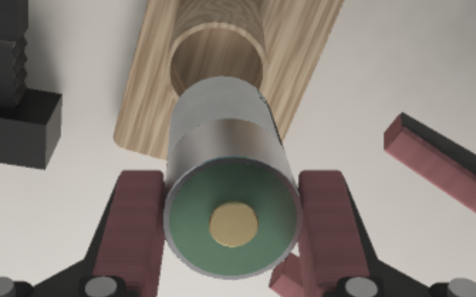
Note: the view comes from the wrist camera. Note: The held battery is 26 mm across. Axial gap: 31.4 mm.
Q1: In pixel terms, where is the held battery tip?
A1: (221,126)

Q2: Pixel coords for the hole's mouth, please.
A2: (216,73)

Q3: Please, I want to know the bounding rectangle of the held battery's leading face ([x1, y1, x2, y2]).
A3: [170, 76, 273, 173]

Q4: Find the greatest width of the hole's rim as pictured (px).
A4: 93 px

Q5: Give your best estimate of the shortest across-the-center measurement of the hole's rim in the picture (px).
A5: 87 px

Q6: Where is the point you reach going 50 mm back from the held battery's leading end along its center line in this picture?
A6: (233,222)

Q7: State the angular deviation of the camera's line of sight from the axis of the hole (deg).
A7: 23°

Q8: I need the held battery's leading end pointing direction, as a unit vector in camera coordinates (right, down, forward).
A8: [-0.05, -0.46, 0.89]

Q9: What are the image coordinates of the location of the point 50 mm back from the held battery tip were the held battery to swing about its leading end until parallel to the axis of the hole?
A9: (218,251)

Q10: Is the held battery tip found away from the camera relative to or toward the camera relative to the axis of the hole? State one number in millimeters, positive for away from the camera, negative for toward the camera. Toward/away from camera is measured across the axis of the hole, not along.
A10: +0.8

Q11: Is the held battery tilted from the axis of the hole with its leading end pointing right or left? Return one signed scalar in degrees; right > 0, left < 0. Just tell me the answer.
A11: -3

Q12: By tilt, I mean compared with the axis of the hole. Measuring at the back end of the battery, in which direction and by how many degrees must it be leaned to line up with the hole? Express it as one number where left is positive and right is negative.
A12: +3°

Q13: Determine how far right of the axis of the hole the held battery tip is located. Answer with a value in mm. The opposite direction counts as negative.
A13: +2.0

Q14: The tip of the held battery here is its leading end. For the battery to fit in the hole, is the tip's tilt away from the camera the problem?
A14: Yes

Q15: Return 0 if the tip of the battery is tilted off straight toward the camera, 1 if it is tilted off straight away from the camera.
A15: 1
